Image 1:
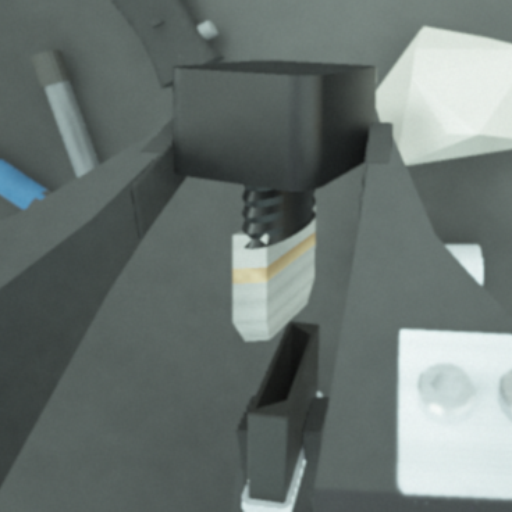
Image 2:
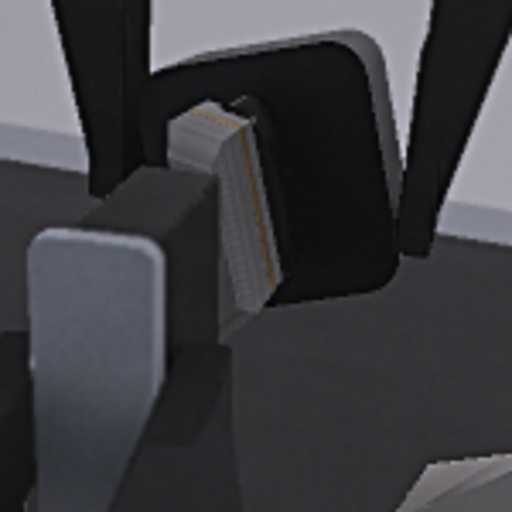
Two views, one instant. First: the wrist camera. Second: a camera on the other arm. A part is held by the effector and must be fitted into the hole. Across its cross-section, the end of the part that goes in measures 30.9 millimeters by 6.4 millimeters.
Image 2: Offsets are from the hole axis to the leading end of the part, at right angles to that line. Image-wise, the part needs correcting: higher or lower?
Lower
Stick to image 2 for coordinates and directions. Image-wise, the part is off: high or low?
High
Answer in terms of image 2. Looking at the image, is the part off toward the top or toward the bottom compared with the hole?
It's off toward the top of the image.
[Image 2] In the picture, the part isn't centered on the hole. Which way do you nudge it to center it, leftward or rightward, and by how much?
Rightward, 1.2 mm
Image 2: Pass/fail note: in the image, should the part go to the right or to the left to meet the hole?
To the right
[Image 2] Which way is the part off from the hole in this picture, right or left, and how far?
Left, 1.2 mm
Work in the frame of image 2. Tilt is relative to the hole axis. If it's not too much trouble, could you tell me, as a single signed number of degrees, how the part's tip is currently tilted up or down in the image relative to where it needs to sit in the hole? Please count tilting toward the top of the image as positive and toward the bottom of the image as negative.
+7°
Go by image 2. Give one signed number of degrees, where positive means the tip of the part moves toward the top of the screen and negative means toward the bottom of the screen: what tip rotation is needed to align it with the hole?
-7
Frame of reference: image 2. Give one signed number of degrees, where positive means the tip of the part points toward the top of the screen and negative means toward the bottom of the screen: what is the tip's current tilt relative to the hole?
7
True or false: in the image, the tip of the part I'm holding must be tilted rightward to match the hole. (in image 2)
False
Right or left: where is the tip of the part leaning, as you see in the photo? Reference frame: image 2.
right
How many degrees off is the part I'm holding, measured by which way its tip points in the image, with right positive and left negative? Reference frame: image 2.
3°
